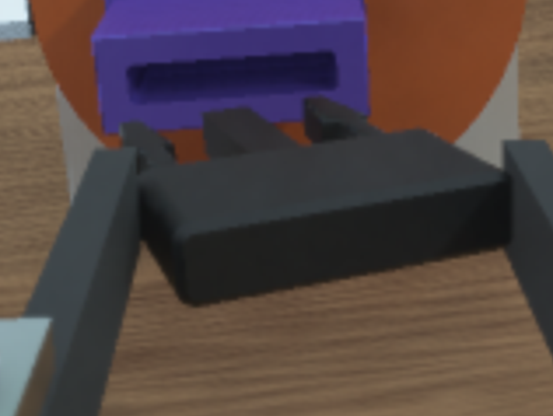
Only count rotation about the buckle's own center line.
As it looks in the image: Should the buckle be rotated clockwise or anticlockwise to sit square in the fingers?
clockwise
